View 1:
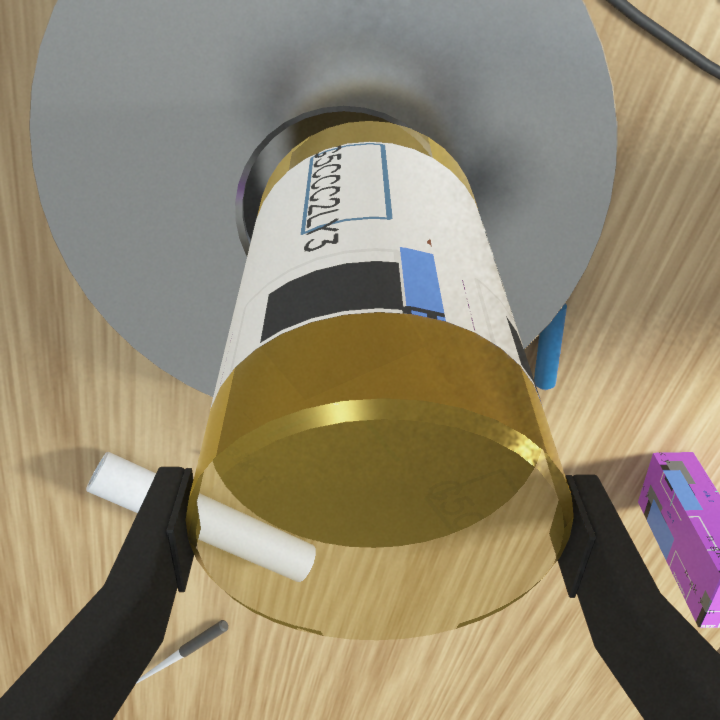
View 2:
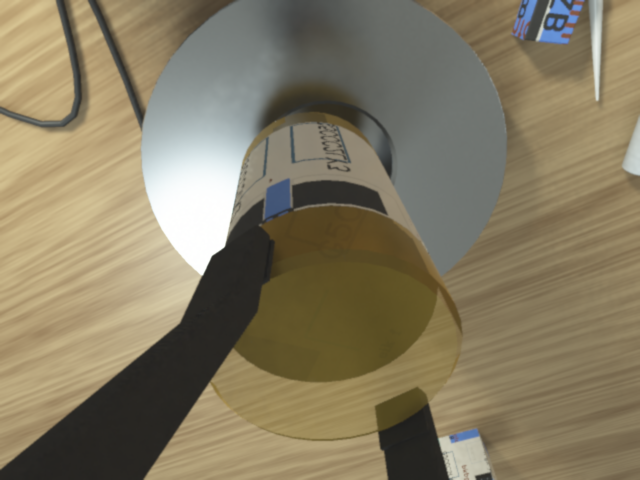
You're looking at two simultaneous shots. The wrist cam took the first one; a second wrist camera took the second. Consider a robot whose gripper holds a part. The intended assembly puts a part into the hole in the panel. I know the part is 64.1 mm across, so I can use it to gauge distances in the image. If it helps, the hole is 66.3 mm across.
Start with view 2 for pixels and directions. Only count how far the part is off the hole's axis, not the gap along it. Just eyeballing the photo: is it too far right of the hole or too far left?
It's too far left.
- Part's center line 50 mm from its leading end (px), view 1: (371,325)
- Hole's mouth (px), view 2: (326,171)
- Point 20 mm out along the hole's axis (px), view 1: (344,246)
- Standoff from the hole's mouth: 15.1 mm
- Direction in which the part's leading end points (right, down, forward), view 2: [-0.07, -0.51, 0.85]
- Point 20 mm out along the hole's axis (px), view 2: (326,191)
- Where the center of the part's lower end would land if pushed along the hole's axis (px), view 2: (310,166)
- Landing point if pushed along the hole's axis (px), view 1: (366,207)
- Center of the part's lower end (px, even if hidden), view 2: (310,180)
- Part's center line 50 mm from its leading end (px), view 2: (317,235)
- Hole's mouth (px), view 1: (345,220)
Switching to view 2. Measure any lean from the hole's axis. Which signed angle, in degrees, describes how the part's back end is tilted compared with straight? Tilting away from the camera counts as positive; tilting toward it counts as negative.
-3°
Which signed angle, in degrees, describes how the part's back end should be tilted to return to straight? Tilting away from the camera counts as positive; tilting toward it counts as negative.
+3°
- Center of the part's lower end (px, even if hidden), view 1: (367,226)
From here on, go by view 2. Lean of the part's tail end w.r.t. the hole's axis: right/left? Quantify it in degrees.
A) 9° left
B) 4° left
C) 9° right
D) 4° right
D
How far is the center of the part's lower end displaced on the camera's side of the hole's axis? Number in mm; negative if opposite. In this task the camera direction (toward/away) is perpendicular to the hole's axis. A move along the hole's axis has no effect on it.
2.8
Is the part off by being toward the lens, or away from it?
Toward the lens, 2.8 mm.
